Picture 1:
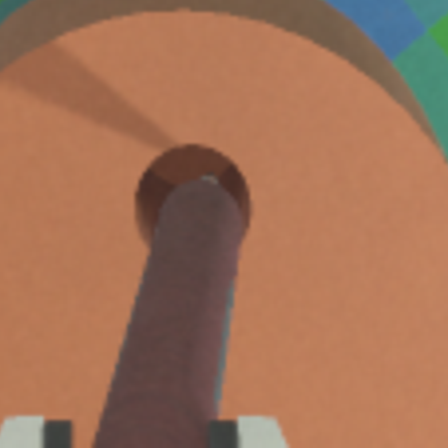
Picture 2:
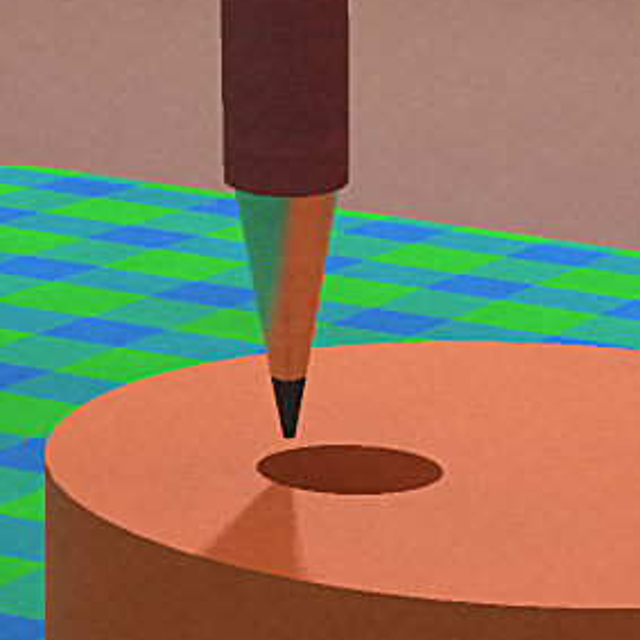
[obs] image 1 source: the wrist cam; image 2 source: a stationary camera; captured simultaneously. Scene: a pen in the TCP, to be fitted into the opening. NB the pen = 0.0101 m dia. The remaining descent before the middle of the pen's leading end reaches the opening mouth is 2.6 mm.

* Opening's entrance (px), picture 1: (192, 207)
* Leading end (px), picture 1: (210, 177)
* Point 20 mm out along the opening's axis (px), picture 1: (196, 266)
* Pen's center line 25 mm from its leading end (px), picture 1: (199, 232)
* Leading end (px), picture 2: (289, 436)
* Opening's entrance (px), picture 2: (350, 469)
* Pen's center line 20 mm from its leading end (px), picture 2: (286, 207)
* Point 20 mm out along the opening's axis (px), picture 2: (356, 235)
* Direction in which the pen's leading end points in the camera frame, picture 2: [-0.06, 0.92, 0.38]
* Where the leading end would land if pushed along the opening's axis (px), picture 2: (288, 466)
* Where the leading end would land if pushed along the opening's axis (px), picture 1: (210, 170)
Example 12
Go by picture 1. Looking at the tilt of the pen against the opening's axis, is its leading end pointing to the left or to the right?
Right
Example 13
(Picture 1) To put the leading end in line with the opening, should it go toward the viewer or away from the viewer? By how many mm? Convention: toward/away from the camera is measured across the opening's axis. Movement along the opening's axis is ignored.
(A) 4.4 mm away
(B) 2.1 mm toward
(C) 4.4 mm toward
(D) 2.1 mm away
A
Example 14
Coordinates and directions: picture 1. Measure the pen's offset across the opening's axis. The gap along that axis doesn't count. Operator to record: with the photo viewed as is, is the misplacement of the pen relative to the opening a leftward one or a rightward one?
Rightward
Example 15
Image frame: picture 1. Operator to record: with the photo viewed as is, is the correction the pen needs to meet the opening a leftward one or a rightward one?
Leftward
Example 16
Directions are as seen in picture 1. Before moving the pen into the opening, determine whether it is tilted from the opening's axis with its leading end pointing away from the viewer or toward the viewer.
Away
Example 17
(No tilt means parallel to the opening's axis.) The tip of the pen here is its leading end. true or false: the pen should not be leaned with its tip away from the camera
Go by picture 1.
true
